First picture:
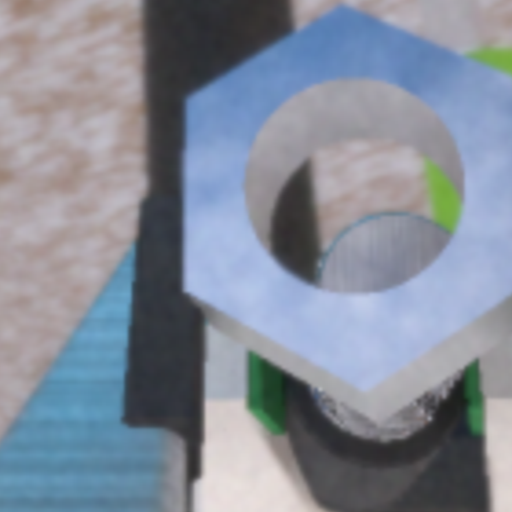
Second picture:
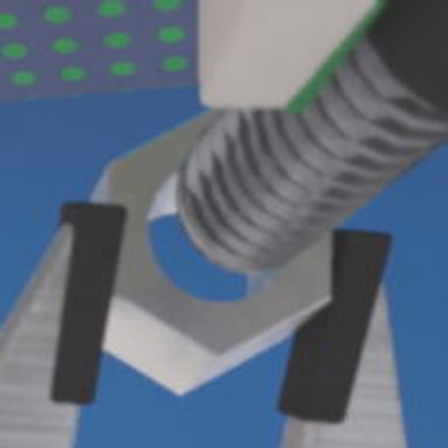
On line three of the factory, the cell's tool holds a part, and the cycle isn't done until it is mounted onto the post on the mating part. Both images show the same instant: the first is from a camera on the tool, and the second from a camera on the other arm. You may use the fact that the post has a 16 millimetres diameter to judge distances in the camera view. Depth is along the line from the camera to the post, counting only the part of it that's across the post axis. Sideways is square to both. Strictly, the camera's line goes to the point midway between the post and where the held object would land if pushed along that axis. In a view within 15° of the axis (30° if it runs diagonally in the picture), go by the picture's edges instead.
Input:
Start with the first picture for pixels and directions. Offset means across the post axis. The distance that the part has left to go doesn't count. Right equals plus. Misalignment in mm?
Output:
-3.5 mm
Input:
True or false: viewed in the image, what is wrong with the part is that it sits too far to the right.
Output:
False
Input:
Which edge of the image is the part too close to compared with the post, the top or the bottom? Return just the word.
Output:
top
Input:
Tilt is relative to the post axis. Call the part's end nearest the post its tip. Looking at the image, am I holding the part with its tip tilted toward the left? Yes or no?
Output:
No
